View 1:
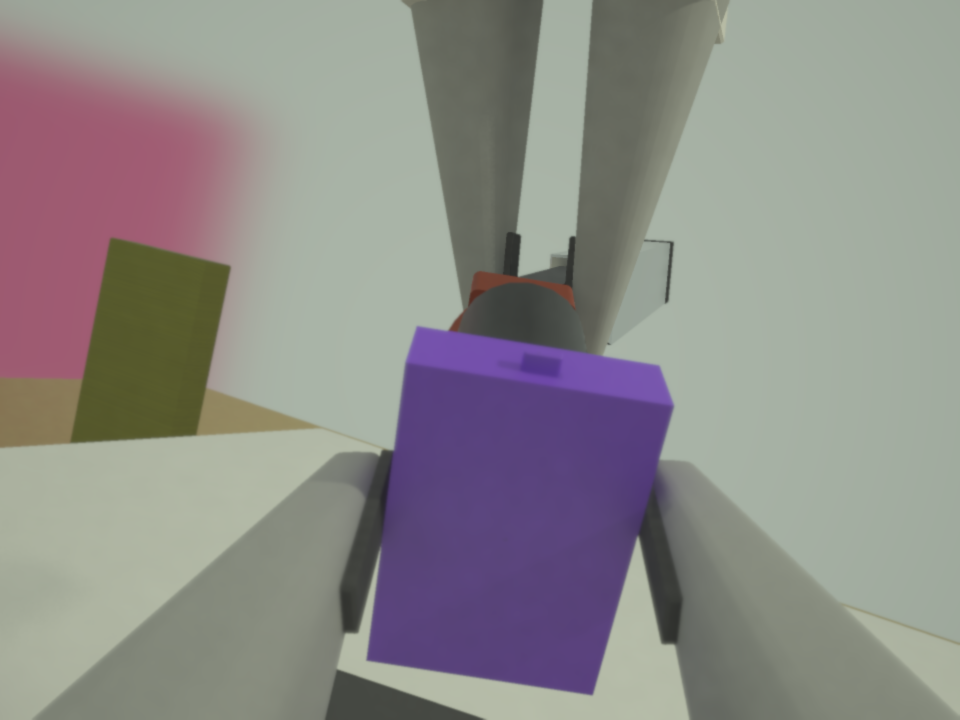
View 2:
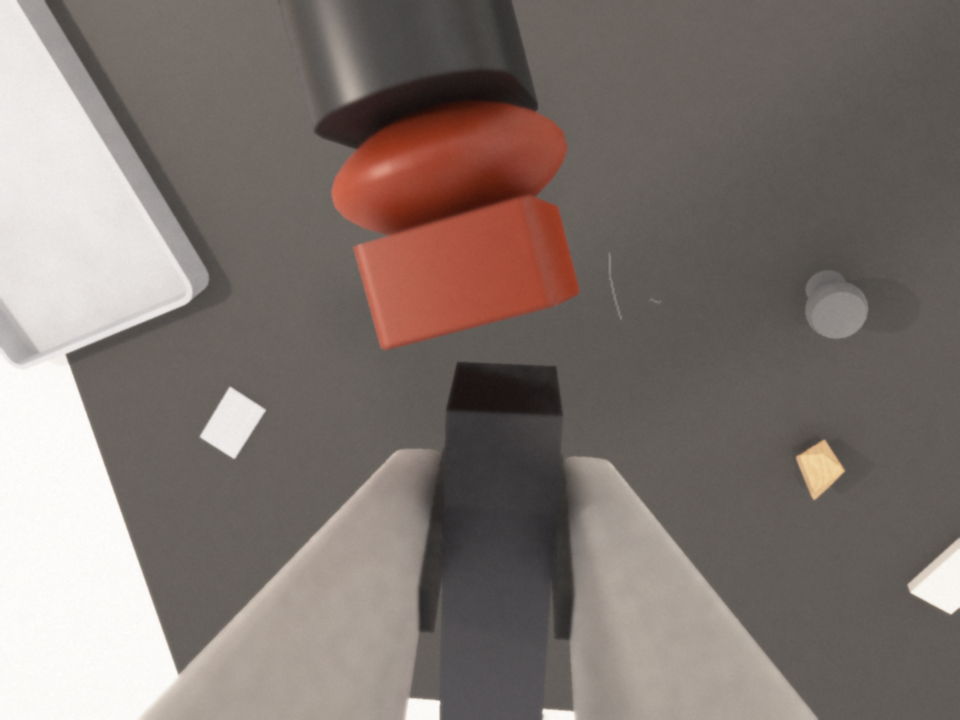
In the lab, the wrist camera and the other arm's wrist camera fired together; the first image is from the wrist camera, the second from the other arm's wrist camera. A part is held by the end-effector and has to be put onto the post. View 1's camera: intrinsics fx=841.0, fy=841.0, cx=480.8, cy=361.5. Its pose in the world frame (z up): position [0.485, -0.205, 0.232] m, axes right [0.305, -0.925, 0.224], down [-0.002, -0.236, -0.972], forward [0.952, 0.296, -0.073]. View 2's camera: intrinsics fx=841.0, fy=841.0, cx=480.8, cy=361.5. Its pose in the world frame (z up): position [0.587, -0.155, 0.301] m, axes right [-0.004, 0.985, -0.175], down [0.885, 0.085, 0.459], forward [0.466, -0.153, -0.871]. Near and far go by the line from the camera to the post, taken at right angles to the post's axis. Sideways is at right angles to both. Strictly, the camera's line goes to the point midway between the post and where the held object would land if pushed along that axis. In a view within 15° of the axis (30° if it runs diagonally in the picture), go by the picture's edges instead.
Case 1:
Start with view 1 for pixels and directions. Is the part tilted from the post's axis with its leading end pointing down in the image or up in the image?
Up

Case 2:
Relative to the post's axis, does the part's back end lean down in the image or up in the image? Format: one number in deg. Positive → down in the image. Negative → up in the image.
+19

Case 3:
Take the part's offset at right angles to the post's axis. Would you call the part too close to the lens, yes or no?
Yes

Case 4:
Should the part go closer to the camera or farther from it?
Farther

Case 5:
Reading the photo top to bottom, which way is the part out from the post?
Toward the bottom

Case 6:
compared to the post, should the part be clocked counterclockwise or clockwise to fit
counterclockwise

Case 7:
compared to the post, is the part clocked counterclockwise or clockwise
clockwise

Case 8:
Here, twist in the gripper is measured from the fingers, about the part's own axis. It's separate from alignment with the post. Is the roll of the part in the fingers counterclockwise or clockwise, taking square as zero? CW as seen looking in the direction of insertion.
Clockwise

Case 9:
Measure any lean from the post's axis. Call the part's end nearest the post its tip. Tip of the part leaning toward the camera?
No

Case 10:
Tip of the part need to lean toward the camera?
Yes
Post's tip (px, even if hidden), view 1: (515, 328)
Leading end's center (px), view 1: (513, 334)
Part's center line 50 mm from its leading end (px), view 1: (508, 498)
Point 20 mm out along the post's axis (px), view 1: (476, 346)
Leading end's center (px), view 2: (489, 319)
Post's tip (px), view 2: (505, 386)
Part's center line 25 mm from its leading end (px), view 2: (422, 67)
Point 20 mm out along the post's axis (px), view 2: (514, 184)
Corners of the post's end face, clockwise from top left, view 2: (457, 361), (556, 366), (563, 416), (445, 410)
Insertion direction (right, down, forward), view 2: [-0.03, 0.95, 0.31]
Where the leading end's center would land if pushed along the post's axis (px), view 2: (487, 385)
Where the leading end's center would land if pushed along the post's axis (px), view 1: (525, 329)

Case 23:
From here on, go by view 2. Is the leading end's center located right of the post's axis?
No

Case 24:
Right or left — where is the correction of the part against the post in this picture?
Right
